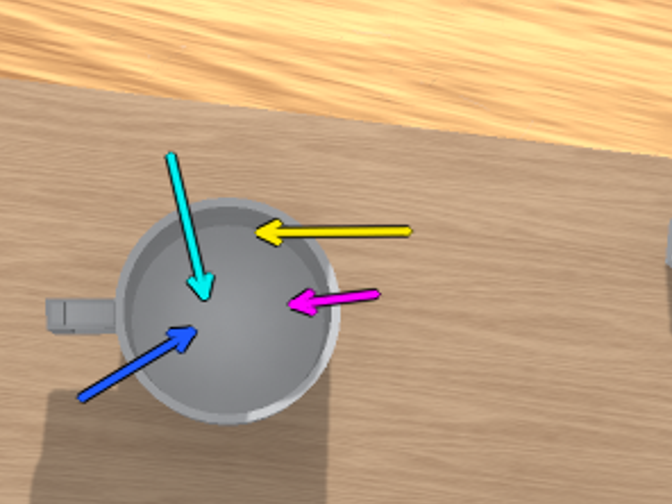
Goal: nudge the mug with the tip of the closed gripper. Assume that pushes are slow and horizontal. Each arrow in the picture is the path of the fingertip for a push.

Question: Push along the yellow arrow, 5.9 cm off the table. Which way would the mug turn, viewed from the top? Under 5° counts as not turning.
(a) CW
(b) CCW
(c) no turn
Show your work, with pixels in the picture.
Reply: The push goes from (407, 231) to (259, 232).
In the picture, it goes mostly left.
The center of mass is at (214, 317). Projected to the push's height, it's at (213, 312).
The push's line passes above the center of mass.
Pushing left, above the center of mass, turns it counterclockwise.
Answer: b
